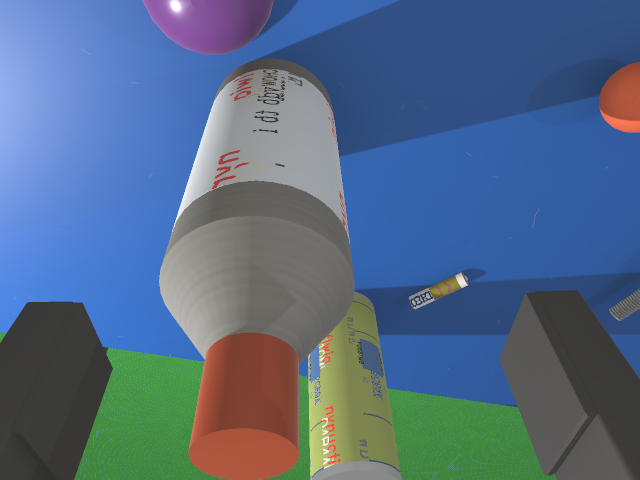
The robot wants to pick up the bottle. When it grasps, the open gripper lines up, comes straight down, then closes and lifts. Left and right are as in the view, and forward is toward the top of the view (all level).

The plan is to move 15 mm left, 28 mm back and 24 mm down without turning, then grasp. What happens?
It's held firmly, and lifts cleanly.

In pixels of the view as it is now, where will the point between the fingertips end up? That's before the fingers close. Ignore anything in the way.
[257, 329]

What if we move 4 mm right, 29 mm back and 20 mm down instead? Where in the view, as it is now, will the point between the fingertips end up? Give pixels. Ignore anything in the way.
[322, 341]

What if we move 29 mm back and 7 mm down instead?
[309, 381]

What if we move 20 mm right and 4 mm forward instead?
[399, 318]
